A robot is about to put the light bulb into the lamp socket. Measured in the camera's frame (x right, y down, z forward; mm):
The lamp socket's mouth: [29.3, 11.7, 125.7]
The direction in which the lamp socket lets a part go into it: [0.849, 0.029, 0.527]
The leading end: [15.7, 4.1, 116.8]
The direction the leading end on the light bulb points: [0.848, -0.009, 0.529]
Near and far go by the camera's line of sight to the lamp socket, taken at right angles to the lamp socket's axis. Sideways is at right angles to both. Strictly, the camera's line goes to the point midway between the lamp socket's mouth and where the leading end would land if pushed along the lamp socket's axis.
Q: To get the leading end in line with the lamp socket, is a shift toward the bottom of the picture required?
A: Yes

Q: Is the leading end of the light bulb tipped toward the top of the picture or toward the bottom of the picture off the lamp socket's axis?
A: Up

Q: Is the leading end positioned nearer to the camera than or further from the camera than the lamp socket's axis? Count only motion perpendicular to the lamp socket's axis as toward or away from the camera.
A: Nearer
